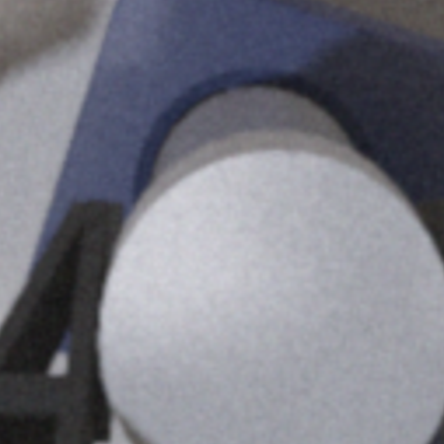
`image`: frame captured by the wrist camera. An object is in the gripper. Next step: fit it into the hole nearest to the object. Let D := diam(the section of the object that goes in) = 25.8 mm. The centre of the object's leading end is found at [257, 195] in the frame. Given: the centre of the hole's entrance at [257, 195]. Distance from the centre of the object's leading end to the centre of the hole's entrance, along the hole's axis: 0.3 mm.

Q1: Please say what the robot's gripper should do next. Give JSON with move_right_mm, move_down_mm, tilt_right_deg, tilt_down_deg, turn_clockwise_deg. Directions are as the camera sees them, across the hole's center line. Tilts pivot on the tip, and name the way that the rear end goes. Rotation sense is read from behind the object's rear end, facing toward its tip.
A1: {"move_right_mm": 0.0, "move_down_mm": 0.1, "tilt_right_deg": -1, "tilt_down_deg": 0, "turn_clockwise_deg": 0}
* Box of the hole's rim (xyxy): [149, 84, 365, 309]
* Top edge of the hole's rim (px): [256, 84]
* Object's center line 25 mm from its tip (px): [265, 248]
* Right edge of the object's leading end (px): [352, 195]
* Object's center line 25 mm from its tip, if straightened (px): [263, 248]
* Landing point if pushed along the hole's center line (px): [257, 195]
